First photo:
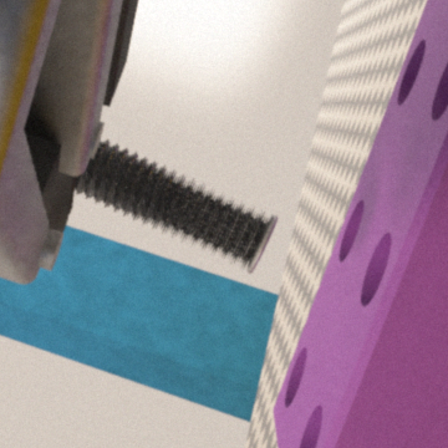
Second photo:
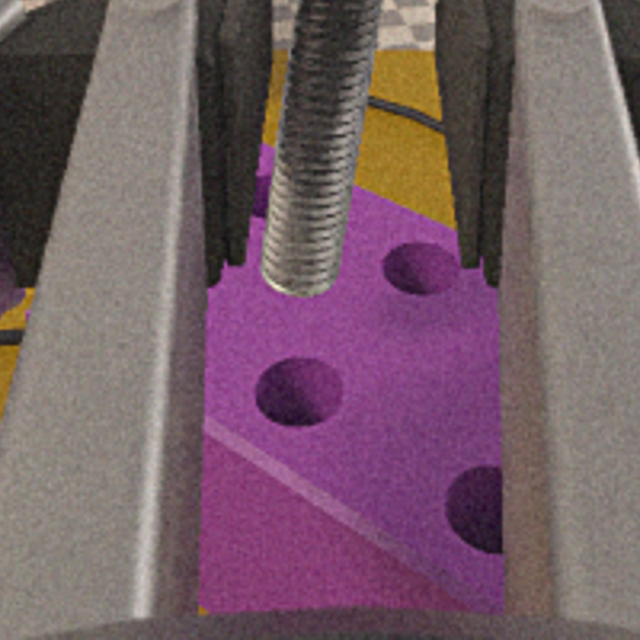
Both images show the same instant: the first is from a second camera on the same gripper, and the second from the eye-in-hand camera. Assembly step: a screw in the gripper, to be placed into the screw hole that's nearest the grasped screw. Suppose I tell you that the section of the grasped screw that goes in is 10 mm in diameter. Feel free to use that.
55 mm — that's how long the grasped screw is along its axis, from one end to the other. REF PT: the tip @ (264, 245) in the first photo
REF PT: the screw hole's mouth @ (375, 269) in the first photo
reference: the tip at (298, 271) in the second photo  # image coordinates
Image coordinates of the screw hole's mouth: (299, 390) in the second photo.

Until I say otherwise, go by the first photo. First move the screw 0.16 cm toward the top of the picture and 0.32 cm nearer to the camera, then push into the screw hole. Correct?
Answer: No. Tilt the screw's back end 6.8° toward the bottom of the picture and 3.2° nearer to the camera, pivoting on its tip. Then make that move, and slide it straight in.
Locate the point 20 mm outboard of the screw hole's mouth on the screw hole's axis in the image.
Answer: (240, 226)
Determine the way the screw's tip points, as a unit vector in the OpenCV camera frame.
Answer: [0.89, 0.42, -0.18]
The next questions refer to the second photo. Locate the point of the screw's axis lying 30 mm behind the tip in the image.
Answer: (330, 61)
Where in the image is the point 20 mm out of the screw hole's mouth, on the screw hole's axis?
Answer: (297, 261)
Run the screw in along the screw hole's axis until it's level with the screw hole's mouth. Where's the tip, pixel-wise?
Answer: (300, 368)
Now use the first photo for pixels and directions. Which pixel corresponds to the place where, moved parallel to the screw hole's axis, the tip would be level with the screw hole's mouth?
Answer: (367, 278)
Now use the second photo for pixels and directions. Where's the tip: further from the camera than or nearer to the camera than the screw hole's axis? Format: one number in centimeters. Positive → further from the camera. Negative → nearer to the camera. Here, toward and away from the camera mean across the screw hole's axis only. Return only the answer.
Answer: 0.36
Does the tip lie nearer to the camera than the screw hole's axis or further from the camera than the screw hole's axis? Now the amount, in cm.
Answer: Further, 0.36 cm
